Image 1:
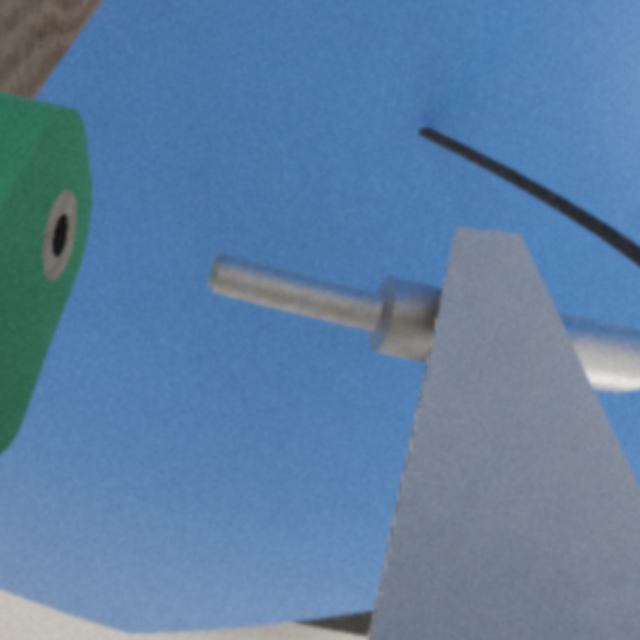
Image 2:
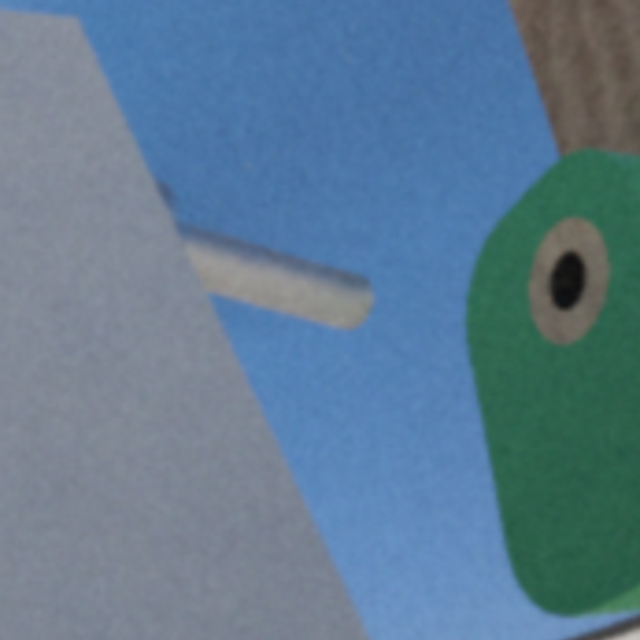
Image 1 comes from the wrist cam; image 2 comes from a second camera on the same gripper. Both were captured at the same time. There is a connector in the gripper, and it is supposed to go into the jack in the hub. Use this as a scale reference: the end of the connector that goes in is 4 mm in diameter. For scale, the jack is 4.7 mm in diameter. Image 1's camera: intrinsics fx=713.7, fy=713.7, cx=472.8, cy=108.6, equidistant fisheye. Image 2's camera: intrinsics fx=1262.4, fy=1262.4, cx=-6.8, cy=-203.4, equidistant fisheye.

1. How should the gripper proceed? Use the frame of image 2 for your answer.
Swing the connector's rear end 8° down in the image and 7° farther from the camera, pivoting on its leading end. Move the connector 3.1 mm up in the image and 1.1 mm closer to the camera. Then slide it straight in.
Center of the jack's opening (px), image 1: [60, 235]
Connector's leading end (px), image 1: [210, 271]
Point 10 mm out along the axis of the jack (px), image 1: [147, 256]
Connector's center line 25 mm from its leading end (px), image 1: [442, 327]
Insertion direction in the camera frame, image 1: [-0.96, -0.20, -0.19]
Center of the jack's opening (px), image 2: [567, 280]
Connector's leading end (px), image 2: [360, 304]
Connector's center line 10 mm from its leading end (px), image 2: [245, 272]
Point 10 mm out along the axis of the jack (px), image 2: [461, 271]
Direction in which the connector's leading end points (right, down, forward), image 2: [0.90, 0.39, 0.21]
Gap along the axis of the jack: 17.4 mm
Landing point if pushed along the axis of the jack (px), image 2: [554, 319]
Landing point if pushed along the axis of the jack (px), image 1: [49, 233]
